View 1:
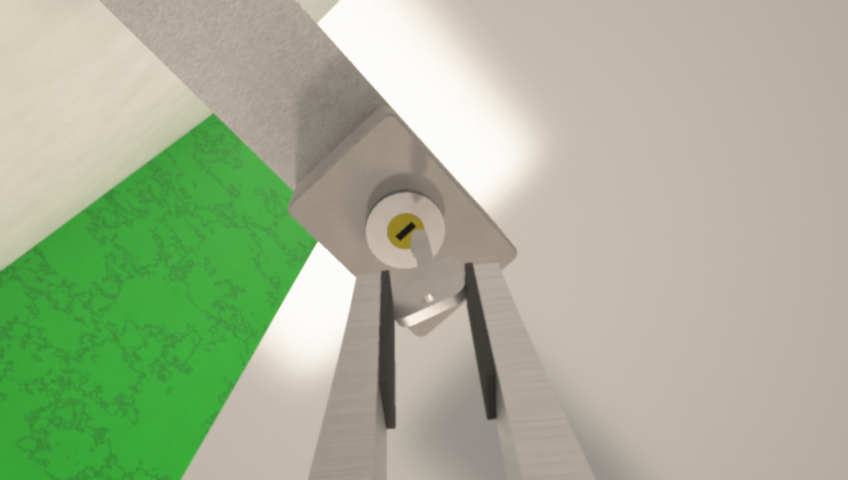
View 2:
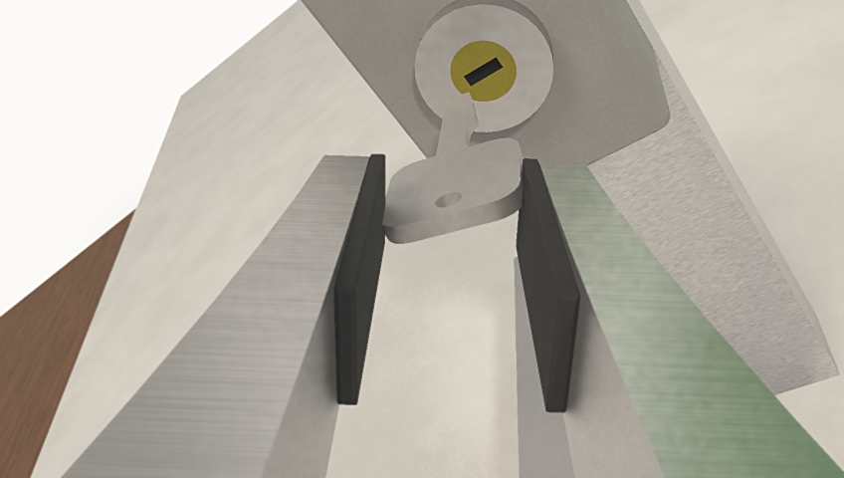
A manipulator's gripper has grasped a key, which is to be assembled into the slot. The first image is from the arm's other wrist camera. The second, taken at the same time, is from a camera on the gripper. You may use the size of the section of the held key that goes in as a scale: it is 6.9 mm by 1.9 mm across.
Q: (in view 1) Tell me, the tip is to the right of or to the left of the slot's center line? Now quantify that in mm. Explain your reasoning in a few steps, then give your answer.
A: Tip at (416, 233), slot at (405, 231)
Gap along the axis ≈ 8.3 mm
Pushed straight in, it lands at (413, 226)
Its miss has a component of 9.0 px to the right
Scale that way ≈ 2.96 px/mm
Offset = 9.0 / 2.96 = 3.0 mm
Answer: 3.0 mm right
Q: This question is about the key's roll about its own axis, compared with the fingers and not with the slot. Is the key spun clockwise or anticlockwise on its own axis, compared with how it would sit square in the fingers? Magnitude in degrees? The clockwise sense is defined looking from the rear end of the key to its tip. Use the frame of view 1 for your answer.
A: 20° anticlockwise
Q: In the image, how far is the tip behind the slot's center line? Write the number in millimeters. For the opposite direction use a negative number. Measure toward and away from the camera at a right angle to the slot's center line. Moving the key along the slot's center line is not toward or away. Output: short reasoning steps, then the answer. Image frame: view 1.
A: View 1: tip at (416, 233), slot at (405, 231)
View 2: tip at (465, 98), slot at (483, 71)
Let g be the gap along the axis, d the offset away from view 1's camera, and s the offset to the right in view 1
s ≈ 3.0 mm
In view 1 it looks 1.5 mm out along the axis: 0.3 g + 0.95 d - 0.02 s = 1.5
In view 2 it looks 5.2 mm out along the axis: 0.44 g - 0.87 d + 0.23 s = 5.2
Solving: g = 8.3 mm, d = -1.0 mm
Answer: -1.0
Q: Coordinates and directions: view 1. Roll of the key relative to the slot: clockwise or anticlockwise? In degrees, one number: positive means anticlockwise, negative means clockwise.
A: -16
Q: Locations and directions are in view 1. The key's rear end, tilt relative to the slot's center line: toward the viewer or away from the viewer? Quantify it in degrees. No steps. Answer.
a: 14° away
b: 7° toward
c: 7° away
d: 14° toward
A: c
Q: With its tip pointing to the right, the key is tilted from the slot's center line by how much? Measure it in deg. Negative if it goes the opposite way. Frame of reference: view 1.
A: +3
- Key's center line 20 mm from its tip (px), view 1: (421, 261)
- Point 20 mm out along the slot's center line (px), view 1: (411, 250)
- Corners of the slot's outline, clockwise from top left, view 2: (463, 76), (496, 56), (503, 67), (470, 86)
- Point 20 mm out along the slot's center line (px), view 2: (476, 122)
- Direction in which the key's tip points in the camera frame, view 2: [0.09, -0.51, 0.86]
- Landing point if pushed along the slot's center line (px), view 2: (468, 78)
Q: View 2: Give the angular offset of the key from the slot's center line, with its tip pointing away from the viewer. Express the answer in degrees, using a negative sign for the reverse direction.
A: +7
